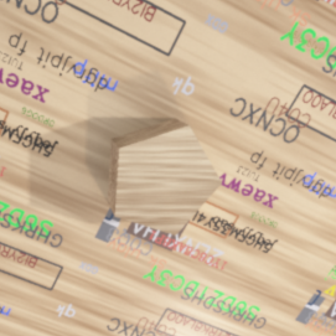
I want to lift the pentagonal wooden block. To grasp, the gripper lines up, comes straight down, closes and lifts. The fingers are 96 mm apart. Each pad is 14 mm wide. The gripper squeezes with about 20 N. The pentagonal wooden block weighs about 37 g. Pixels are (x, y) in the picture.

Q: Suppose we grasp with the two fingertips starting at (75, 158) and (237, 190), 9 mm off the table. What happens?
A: It's held firmly, and lifts cleanly.
